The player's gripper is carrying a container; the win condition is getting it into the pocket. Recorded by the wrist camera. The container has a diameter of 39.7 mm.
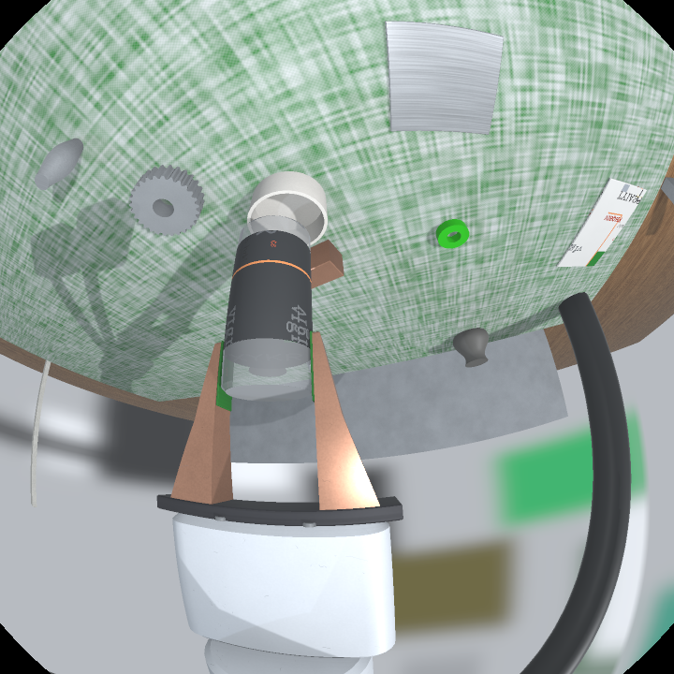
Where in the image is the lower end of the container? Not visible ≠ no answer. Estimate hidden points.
x=274, y=239
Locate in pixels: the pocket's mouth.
x=287, y=223
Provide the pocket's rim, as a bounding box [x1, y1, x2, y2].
[250, 193, 324, 248]
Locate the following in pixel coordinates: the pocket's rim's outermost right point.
x=323, y=226
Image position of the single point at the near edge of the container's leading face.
x=276, y=215
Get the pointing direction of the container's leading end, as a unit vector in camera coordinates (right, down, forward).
[-0.07, -0.92, 0.39]
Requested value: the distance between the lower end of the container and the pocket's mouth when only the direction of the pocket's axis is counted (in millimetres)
12
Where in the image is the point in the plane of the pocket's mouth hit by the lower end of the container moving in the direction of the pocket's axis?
x=276, y=225
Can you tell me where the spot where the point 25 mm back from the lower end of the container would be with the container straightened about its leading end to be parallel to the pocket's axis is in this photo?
x=271, y=273
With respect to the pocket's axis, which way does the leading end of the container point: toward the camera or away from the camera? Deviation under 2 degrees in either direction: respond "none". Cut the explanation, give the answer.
toward
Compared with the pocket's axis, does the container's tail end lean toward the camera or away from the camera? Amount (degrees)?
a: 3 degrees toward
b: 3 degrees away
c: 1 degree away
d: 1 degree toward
b
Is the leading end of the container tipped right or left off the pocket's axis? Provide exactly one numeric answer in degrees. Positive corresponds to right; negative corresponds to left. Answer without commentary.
-1
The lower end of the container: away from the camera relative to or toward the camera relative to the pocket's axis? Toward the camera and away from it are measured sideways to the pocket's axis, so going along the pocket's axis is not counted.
away
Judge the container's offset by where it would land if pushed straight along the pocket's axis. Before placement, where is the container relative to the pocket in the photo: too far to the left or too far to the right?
It's too far to the left.
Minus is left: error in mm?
-6 mm
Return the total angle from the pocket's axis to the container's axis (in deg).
3
